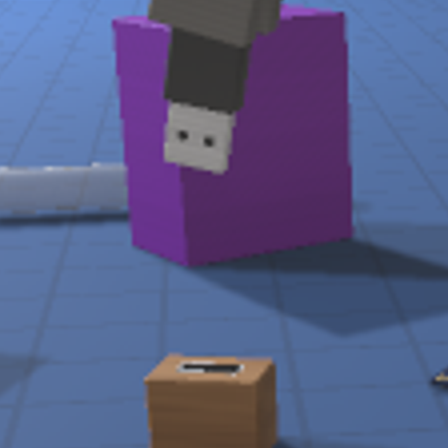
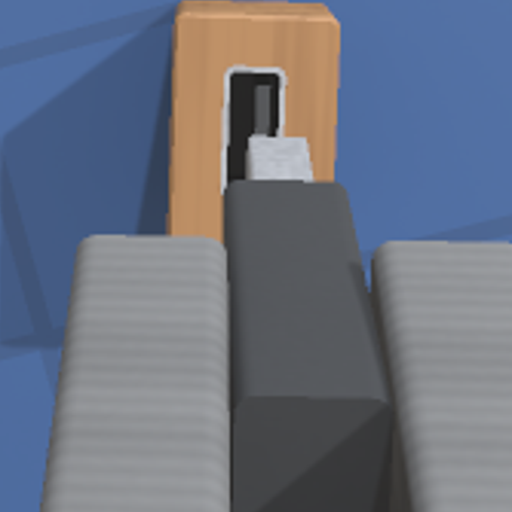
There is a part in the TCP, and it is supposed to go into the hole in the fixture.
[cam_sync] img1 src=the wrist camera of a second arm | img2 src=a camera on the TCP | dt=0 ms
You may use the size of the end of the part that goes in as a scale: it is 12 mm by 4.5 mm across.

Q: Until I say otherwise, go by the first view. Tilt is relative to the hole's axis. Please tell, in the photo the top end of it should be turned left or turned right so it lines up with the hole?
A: left

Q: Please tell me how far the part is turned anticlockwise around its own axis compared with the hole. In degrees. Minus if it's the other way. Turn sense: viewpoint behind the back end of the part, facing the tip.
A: 1

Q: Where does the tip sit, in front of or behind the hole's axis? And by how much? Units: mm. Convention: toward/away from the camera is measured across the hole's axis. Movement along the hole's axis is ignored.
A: behind, 0.7 mm

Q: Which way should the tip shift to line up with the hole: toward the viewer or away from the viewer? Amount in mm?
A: toward, 0.7 mm

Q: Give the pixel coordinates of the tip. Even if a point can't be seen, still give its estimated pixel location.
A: (195, 165)

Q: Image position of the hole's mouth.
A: (210, 368)

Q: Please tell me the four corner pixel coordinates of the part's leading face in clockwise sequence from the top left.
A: (162, 160), (168, 156), (227, 169), (221, 173)

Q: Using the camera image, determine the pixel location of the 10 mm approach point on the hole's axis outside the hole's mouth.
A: (207, 322)

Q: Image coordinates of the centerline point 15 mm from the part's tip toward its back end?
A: (204, 89)

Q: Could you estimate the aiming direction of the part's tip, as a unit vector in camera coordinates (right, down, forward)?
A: [-0.19, 0.89, 0.41]

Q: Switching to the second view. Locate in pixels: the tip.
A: (275, 207)

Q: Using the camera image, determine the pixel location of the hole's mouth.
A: (252, 134)

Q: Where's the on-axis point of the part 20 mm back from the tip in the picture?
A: (288, 316)

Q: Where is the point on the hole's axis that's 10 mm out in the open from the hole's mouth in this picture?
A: (255, 149)

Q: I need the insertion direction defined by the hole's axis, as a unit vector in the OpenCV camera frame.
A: [0.10, -0.13, 0.99]

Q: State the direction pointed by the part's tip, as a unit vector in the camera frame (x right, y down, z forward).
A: [0.09, -0.32, 0.94]

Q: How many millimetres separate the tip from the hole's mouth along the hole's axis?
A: 42.0 mm

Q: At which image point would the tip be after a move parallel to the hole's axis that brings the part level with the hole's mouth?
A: (259, 130)

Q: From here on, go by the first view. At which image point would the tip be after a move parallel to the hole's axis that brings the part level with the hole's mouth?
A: (209, 367)

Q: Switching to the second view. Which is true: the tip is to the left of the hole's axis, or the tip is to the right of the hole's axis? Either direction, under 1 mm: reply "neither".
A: neither

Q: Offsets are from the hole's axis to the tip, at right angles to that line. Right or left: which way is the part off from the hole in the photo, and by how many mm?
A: Right, 0.6 mm
